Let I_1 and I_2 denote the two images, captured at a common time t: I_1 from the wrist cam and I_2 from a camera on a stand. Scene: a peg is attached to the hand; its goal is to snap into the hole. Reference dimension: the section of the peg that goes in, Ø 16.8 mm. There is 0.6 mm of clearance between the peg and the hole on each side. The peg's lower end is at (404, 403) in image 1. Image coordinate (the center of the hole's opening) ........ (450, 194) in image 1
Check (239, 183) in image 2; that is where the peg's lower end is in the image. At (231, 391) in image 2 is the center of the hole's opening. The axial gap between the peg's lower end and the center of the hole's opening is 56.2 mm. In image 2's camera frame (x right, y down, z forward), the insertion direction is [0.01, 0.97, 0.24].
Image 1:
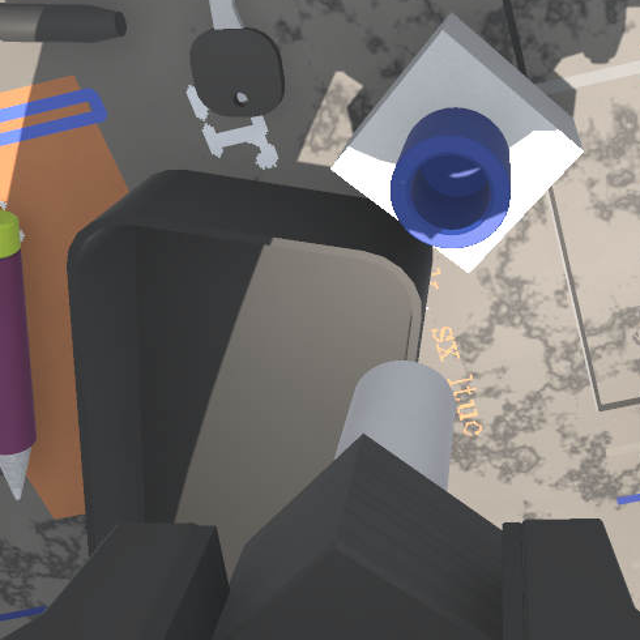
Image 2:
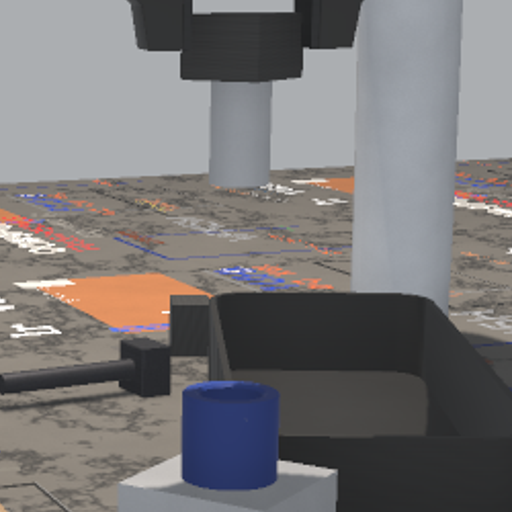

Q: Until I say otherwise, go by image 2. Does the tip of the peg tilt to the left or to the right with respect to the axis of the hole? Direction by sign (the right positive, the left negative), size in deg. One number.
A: 0

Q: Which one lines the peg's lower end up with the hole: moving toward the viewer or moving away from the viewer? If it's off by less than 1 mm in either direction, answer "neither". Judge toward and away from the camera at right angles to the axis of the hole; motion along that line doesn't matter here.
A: Toward
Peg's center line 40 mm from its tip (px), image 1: (364, 608)
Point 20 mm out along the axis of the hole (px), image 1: (443, 230)
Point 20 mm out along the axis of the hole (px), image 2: (232, 321)
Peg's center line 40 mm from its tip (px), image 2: (242, 38)
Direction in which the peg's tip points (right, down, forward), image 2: [0.01, 0.97, 0.24]
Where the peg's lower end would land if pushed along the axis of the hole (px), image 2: (234, 378)
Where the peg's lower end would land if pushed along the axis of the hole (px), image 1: (433, 257)

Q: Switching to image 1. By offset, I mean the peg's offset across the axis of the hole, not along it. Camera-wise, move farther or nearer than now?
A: Nearer

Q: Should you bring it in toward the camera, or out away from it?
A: In toward the camera
